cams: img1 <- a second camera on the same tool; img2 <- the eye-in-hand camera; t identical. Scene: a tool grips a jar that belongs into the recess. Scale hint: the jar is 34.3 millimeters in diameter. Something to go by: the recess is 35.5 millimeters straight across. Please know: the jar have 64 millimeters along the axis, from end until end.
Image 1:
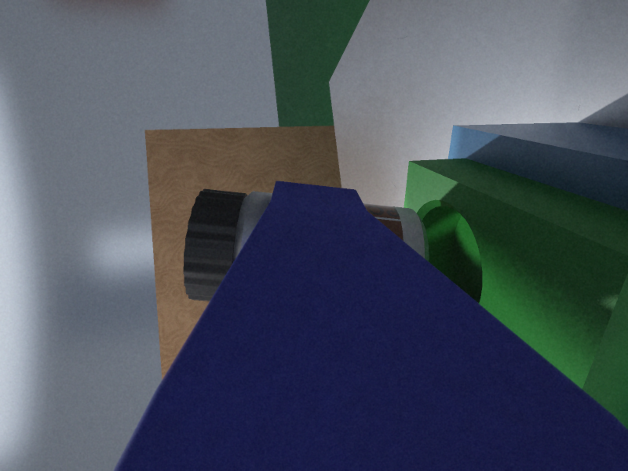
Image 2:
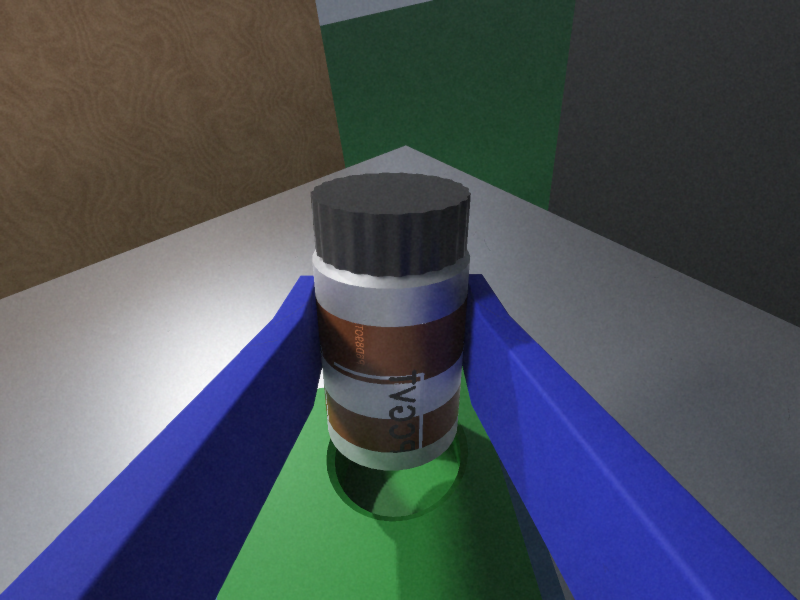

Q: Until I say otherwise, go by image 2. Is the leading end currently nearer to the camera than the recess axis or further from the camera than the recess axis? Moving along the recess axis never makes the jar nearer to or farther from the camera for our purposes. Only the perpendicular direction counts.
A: Further
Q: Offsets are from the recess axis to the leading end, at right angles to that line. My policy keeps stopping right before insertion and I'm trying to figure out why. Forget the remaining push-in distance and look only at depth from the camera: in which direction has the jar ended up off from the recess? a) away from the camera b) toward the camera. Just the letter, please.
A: a
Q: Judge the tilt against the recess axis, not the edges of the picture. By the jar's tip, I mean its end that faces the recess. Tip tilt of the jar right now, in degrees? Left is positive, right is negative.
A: +7°
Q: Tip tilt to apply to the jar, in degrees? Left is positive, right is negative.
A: -7°
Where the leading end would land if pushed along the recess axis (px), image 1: [436, 260]
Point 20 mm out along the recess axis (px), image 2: [388, 405]
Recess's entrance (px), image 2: [396, 448]
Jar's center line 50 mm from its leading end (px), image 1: [246, 248]
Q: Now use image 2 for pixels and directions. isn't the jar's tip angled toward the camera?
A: yes
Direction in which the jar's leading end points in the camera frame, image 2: [0.00, 0.89, 0.45]
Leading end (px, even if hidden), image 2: [392, 424]
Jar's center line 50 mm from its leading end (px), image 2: [391, 251]
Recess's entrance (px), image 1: [438, 263]
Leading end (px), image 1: [409, 264]
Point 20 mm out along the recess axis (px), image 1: [379, 270]
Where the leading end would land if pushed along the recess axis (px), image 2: [396, 443]
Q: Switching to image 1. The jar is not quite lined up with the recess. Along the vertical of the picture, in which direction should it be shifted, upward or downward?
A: Downward
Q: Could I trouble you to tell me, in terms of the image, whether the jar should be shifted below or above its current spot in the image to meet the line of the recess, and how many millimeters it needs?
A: Below, 0.9 mm
